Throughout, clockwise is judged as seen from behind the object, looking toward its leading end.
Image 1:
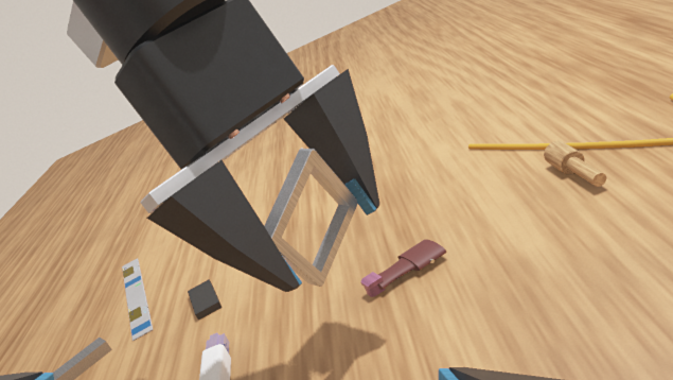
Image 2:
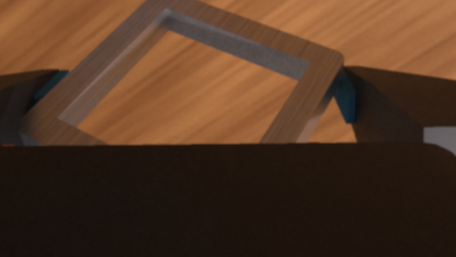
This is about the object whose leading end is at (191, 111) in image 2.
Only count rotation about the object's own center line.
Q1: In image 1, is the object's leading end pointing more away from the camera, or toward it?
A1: Toward

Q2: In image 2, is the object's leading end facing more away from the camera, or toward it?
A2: Away

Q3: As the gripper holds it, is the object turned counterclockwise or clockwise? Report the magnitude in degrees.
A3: 29.6° clockwise

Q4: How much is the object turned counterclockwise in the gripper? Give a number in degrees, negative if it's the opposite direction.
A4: -29.6
